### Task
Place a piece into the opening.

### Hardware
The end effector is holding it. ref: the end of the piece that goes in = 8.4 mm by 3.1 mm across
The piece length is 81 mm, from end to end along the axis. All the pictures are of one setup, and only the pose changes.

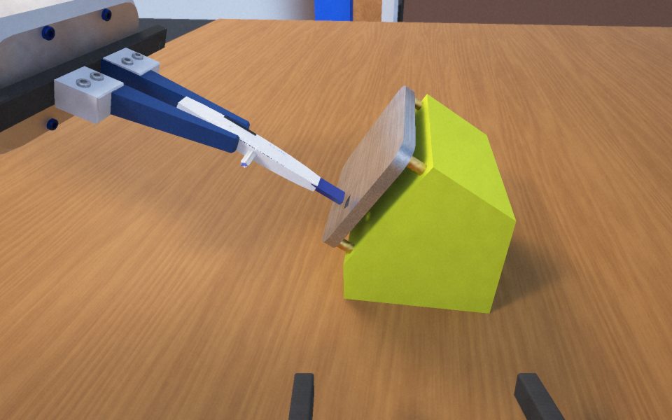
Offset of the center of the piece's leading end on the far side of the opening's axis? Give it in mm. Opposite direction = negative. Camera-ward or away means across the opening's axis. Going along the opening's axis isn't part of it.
0
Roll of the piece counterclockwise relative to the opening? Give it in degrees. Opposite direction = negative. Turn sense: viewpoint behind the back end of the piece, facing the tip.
0.0
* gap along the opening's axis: 3 mm

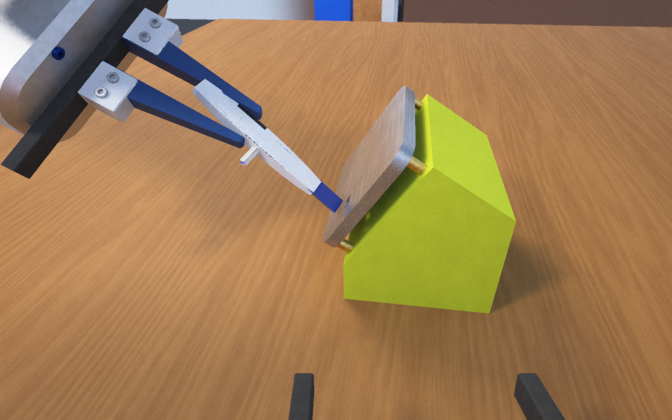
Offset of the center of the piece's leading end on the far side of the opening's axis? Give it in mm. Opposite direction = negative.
2
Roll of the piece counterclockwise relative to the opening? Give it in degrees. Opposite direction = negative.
-20.6
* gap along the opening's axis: 2 mm

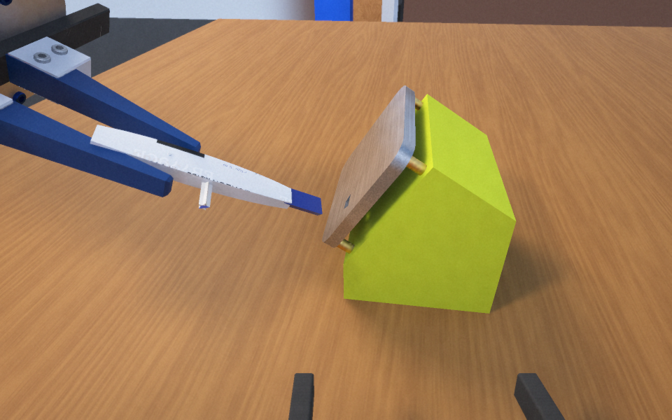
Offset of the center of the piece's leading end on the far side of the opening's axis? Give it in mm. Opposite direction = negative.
-23
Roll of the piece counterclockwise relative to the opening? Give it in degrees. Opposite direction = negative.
-5.6
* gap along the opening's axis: 13 mm

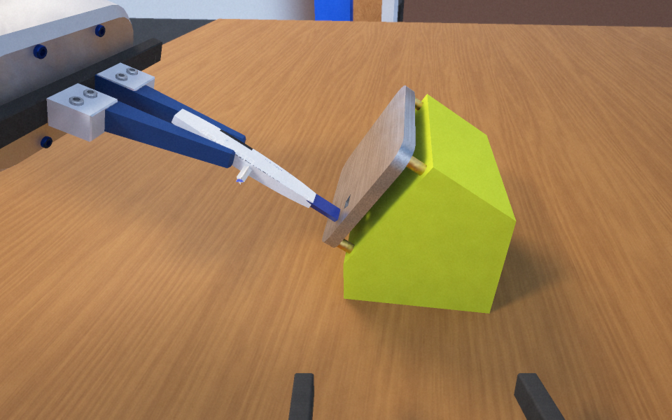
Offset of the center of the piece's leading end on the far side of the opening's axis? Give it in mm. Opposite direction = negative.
-1
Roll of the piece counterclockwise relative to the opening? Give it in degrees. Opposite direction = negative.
0.3
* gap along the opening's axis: 1 mm

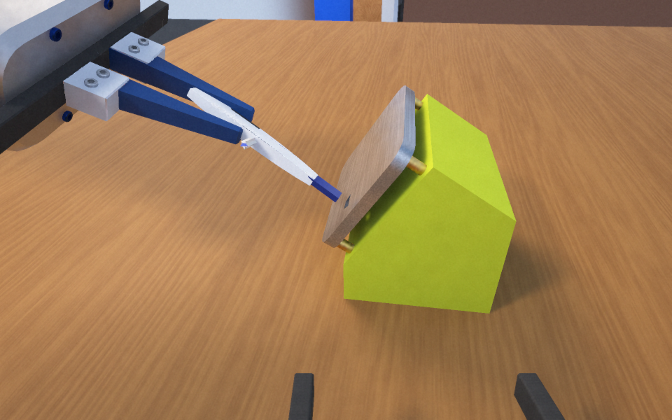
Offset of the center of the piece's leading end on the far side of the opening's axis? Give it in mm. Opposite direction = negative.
-2
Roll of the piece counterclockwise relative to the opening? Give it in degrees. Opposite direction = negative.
12.4
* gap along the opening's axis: 5 mm

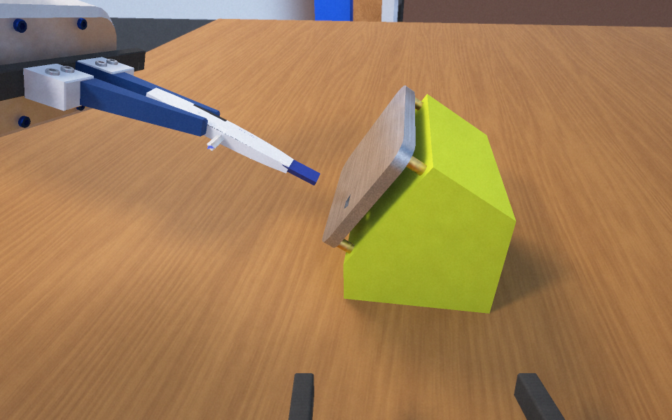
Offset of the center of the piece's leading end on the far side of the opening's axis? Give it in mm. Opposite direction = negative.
-1
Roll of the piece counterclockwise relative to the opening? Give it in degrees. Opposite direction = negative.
1.0
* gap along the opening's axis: 17 mm

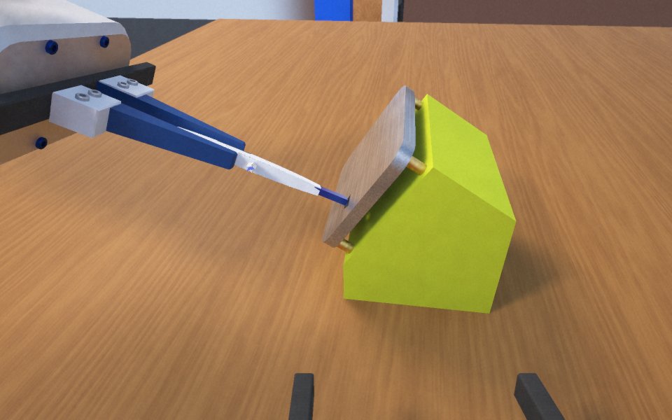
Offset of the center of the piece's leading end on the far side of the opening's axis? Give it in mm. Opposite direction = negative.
2
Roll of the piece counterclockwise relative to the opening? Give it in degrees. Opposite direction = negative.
26.3
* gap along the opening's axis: 0 mm

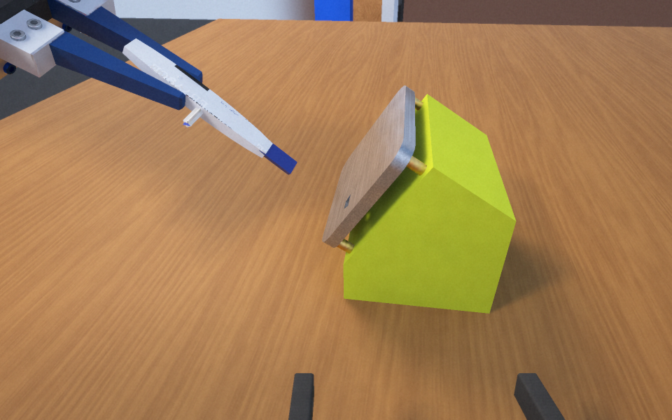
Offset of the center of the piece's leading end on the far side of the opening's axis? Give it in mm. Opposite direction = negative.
0
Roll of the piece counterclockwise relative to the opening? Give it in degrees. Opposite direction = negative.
-13.7
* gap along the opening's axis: 29 mm
